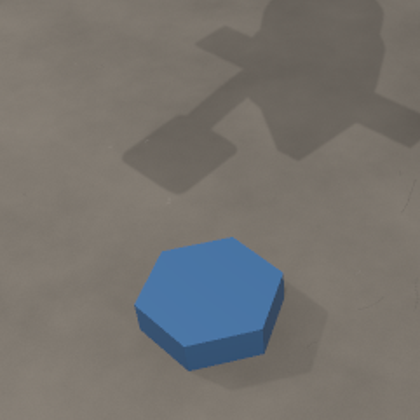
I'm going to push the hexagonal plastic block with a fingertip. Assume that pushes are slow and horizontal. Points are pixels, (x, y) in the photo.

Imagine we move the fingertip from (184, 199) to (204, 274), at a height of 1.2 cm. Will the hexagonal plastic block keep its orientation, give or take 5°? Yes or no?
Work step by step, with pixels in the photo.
In the photo, it goes mostly down.
The center of mass is at (211, 301). Projected to the push's height, it's at (210, 296).
The push's line passes through the center of mass.
Pushing down, through the center of mass, slides it with almost no turn.
Answer: Yes
